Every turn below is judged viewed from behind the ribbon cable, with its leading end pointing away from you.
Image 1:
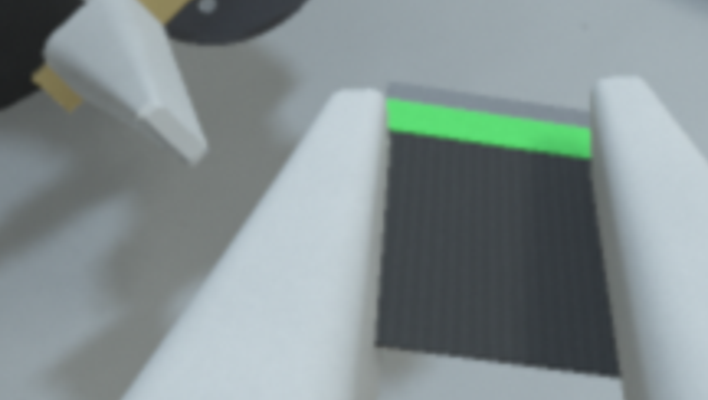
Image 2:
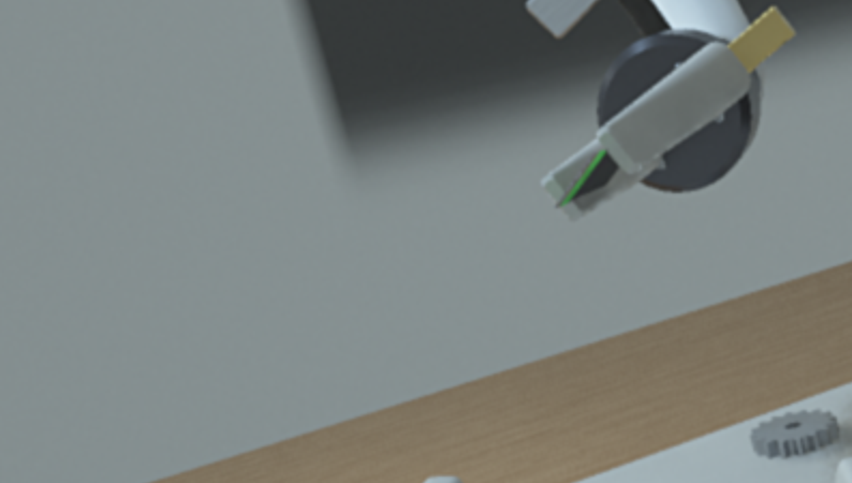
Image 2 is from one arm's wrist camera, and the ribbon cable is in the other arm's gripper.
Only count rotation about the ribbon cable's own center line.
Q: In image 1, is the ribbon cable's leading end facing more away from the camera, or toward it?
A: away

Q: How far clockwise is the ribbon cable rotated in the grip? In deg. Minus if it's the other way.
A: 12.1
